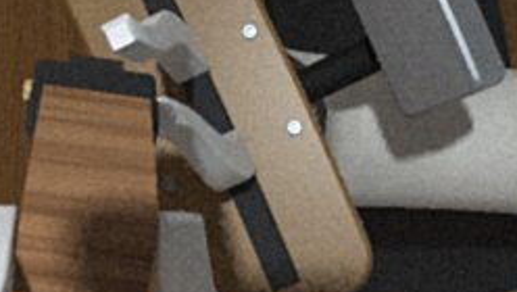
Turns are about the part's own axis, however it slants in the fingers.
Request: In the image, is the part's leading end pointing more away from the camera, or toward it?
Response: Away
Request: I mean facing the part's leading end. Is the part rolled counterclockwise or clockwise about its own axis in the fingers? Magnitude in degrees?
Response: Counterclockwise, 6 deg
